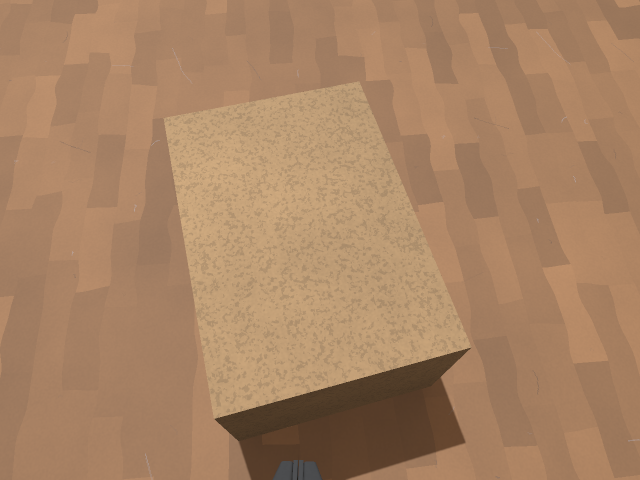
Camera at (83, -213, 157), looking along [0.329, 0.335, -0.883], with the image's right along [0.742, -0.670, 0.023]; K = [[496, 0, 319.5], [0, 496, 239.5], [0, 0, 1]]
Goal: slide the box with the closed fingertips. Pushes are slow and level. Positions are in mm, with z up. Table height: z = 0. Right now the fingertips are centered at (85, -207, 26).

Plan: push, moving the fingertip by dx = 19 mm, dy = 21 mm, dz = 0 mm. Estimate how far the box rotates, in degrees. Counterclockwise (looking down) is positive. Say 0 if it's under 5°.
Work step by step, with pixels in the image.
The push goes from (298, 473) to (300, 355).
In the image, it goes mostly up.
The center of mass is at (300, 255). Projected to the push's height, it's at (300, 249).
The push's line passes through the center of mass.
Pushing up, through the center of mass, slides it with almost no turn.
Answer: 0
